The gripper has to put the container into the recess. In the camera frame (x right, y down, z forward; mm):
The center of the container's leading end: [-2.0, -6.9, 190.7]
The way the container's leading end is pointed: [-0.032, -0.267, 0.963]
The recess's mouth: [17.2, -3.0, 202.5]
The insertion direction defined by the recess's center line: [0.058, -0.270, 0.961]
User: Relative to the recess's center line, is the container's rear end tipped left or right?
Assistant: Right
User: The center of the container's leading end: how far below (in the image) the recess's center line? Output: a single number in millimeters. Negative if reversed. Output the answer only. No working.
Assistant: -7
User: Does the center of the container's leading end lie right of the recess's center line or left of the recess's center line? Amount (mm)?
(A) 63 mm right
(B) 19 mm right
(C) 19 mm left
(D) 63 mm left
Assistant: C
